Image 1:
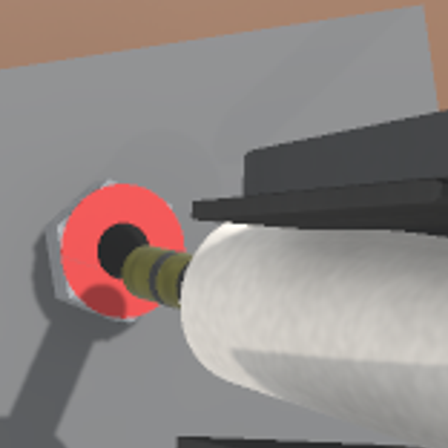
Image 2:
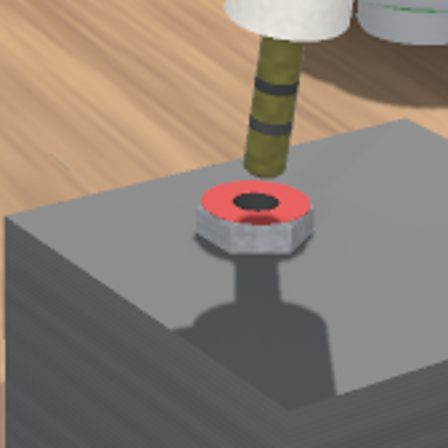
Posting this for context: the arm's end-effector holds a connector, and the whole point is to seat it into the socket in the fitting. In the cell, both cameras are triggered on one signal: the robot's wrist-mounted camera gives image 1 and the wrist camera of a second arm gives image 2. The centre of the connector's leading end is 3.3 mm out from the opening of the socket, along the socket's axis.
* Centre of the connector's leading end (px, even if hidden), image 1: (142, 271)
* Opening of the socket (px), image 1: (123, 251)
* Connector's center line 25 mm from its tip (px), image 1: (375, 327)
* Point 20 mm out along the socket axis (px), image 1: (276, 244)
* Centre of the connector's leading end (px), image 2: (263, 171)
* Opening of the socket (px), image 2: (255, 202)
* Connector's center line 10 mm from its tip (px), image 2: (280, 60)
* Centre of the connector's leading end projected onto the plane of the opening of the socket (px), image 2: (261, 209)
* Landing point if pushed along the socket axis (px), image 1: (121, 271)
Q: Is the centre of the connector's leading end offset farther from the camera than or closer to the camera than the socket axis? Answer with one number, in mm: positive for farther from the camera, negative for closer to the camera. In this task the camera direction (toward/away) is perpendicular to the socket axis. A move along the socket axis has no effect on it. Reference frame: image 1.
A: -0.2
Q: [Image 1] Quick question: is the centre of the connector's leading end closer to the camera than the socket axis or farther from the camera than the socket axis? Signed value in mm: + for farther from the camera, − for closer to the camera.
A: -0.2
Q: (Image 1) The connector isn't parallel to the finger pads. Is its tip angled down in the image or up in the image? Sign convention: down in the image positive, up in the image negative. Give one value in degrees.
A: -7
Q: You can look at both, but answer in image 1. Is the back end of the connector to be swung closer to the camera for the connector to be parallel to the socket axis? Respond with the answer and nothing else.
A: Yes
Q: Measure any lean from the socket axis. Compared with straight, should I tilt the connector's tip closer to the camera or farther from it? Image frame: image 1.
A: Farther from the camera.
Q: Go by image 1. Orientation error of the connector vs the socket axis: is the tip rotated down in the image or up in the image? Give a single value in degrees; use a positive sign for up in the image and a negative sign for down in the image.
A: 7
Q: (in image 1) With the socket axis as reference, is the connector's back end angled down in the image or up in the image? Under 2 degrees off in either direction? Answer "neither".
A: Down
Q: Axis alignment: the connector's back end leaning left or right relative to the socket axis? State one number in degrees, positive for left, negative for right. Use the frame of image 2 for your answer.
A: -5
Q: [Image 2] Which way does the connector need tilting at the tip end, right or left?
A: Right
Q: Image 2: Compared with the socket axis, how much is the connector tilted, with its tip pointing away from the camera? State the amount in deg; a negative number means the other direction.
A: 5
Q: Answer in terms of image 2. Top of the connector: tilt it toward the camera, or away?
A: Away
